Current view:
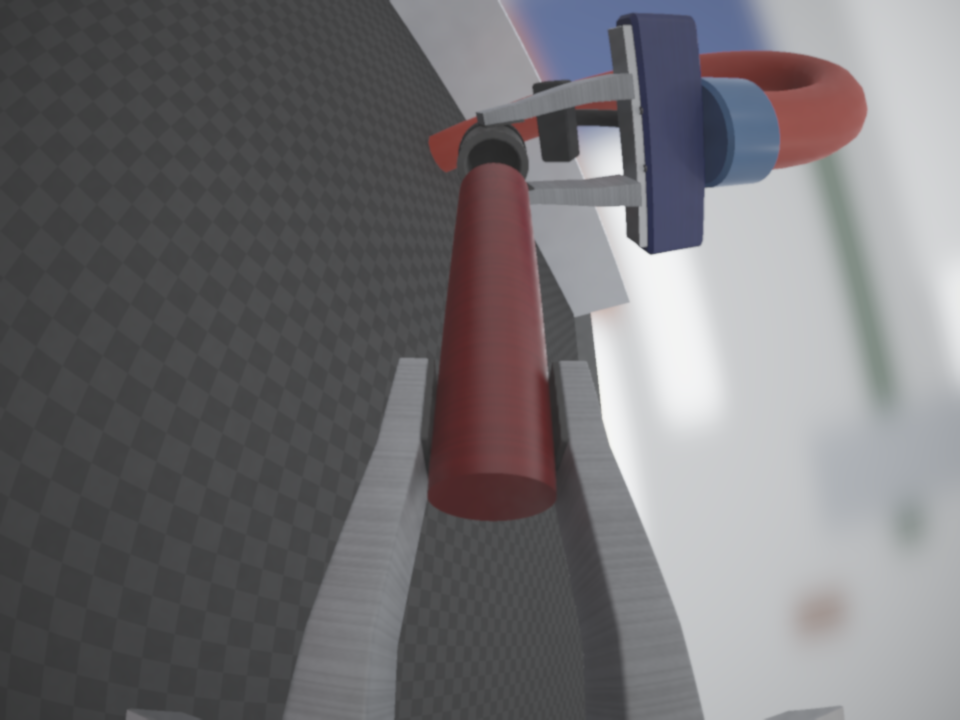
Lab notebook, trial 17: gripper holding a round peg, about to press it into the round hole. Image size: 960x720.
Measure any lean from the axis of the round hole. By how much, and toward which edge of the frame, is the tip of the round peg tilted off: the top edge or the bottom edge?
15° toward the top edge
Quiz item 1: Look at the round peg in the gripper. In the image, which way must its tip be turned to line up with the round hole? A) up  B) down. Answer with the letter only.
B
